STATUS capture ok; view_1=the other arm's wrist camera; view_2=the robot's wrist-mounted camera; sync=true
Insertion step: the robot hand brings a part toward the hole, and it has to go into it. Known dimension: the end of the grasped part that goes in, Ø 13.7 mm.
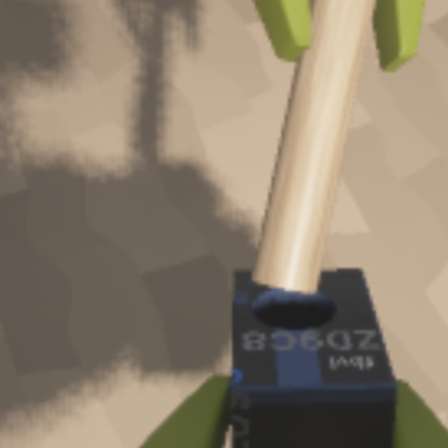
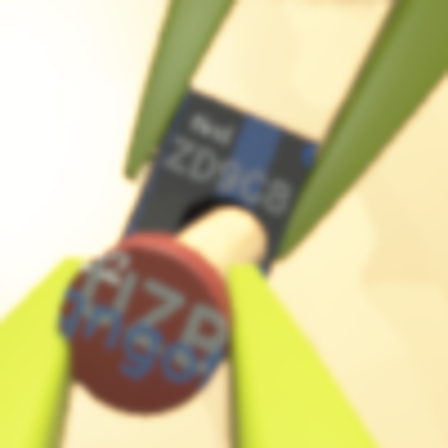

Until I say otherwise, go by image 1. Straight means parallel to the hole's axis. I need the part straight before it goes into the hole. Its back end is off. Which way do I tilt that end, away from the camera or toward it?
Toward the camera.

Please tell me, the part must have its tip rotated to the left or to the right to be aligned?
To the right.

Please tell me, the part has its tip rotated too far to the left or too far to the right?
Too far to the left.

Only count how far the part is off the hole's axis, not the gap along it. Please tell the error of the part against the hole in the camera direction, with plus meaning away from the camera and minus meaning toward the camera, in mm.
+1.6 mm

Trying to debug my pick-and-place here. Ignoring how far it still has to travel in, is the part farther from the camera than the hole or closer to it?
Farther

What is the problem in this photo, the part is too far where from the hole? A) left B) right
A
